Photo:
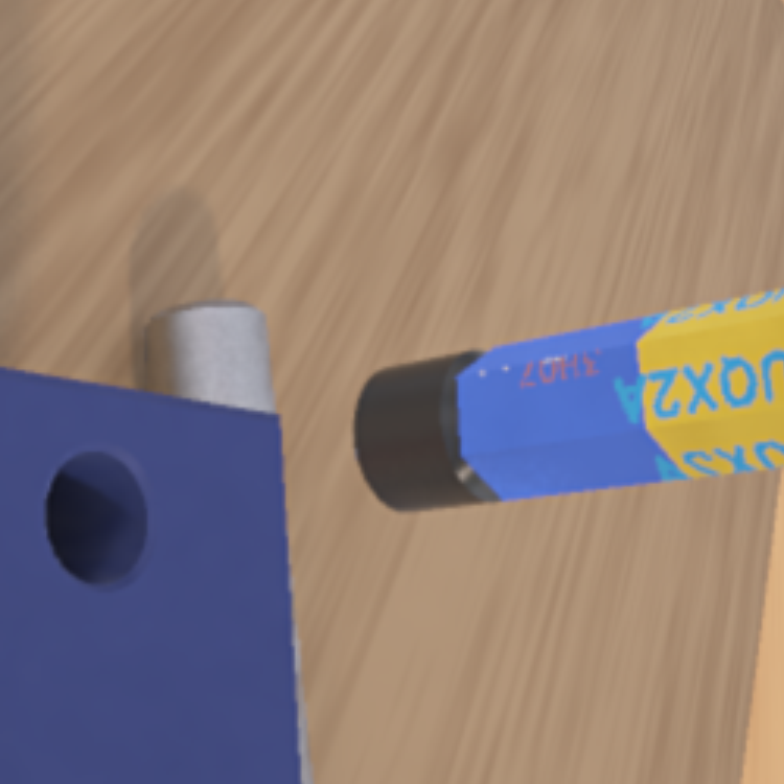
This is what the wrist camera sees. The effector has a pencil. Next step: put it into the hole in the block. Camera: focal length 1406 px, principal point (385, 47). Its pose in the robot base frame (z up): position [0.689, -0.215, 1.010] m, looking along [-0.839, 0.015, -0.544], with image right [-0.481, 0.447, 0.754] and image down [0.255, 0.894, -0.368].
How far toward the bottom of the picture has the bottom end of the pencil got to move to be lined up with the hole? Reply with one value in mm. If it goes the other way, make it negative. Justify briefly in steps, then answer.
Leading end at (390, 440), hole at (102, 515)
Gap along the axis ≈ 31.1 mm
Pushed straight in, it lands at (109, 520)
Its miss has a component of 6.6 px toward the bottom of the picture
Scale that way ≈ 12.43 px/mm
Offset = 6.6 / 12.43 = 0.5 mm
Answer: -0.5

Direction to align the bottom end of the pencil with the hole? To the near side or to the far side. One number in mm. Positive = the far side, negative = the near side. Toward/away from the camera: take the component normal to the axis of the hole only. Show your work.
Leading end at (390, 440), hole at (102, 515)
Gap along the axis ≈ 31.1 mm
Pushed straight in, it lands at (109, 520)
Its miss has a component of 5.1 px to the far side
Scale that way ≈ 9.46 px/mm
Offset = 5.1 / 9.46 = 0.5 mm
Answer: -0.5

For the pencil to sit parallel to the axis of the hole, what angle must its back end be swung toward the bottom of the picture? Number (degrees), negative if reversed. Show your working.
Leading end at (390, 440)
20 mm back along its center line: (631, 401)
If it were straight, that would be at (627, 372)
The difference has a component of 28.3 px toward the bottom of the picture
At about 16.35 px/mm, that's 28.3 / 16.35 = 1.7 mm
Its back end leans asin(1.7 / 20) = 5° that way, so its leading end points toward the top of the picture
Answer: -5

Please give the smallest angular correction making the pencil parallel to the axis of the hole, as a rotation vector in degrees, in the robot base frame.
[4, -3, 0]

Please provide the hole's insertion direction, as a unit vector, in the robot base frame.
[0.00, 0.00, -1.00]

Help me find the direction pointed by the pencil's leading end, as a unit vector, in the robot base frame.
[-0.05, -0.07, -1.00]

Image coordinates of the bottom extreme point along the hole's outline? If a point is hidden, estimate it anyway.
(117, 582)

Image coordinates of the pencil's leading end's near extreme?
(354, 450)

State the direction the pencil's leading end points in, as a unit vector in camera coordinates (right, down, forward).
[-0.76, 0.29, 0.58]

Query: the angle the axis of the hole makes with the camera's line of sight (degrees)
40

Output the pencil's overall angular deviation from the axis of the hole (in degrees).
5
